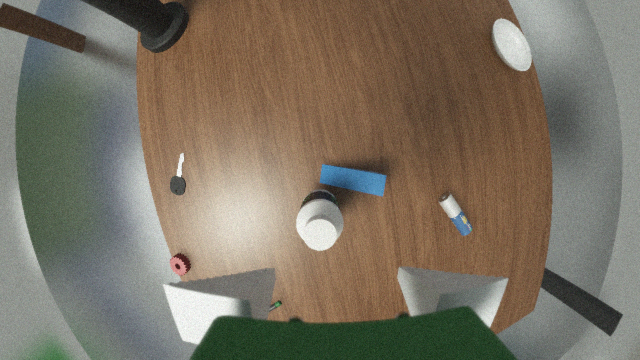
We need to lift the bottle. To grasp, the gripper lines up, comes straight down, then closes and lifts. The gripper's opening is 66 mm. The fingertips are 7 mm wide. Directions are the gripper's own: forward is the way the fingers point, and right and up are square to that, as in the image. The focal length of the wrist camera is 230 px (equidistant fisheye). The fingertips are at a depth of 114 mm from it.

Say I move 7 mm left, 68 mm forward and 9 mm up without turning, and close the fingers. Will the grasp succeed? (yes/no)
no

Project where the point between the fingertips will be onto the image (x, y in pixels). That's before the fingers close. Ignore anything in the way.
[323, 221]

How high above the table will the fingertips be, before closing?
110 mm

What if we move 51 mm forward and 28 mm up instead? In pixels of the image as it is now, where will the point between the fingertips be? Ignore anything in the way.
[333, 202]

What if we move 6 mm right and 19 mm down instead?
[346, 302]

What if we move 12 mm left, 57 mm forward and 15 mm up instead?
[316, 218]
